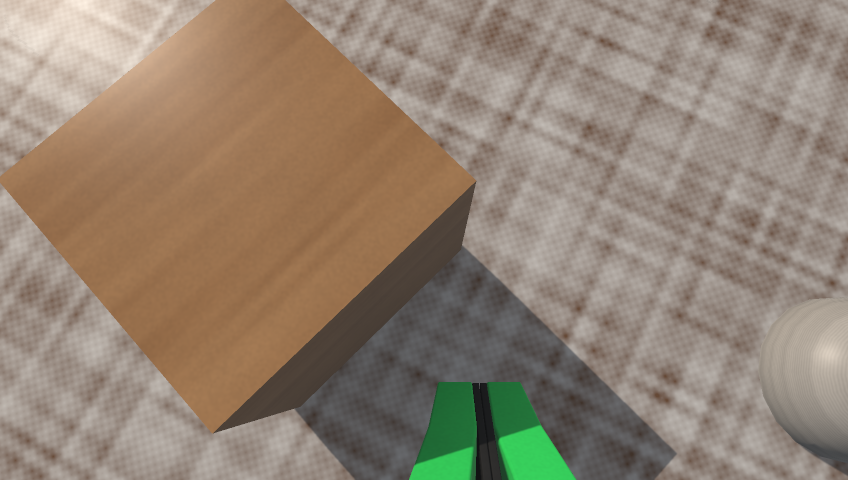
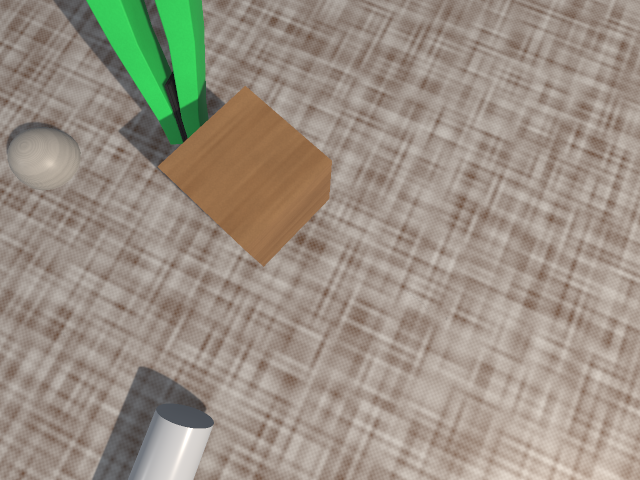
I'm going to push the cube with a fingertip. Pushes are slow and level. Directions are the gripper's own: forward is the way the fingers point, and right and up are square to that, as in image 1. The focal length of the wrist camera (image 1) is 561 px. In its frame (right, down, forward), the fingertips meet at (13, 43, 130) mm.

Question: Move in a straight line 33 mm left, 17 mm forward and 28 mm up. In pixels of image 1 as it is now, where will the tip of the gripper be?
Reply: (340, 285)

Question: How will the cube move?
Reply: It slides along with almost no turn.

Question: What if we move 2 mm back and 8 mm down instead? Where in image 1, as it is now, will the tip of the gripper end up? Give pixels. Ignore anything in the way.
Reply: (478, 459)

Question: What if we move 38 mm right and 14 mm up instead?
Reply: (649, 374)

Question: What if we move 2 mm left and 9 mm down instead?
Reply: (466, 456)

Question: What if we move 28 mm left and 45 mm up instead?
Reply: (345, 239)
